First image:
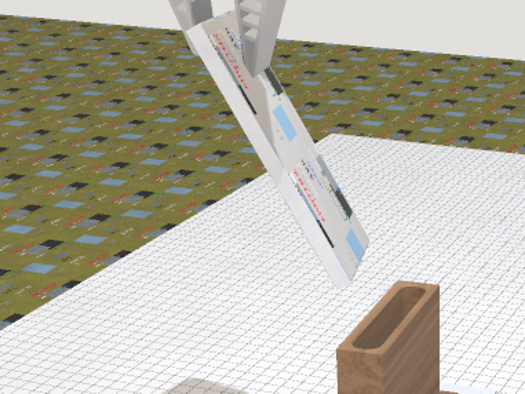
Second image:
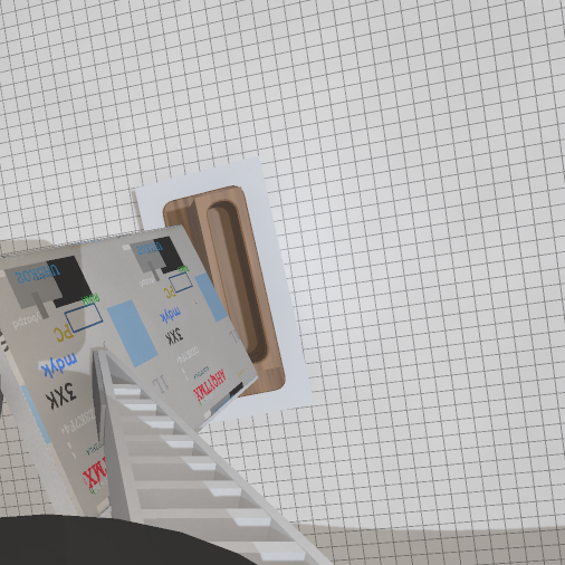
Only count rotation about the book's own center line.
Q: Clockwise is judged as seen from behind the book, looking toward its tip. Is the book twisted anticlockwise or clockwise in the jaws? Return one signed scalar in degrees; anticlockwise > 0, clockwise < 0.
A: 34
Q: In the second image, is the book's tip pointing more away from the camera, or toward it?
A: Away
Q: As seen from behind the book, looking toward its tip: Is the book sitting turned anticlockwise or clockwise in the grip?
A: Anticlockwise
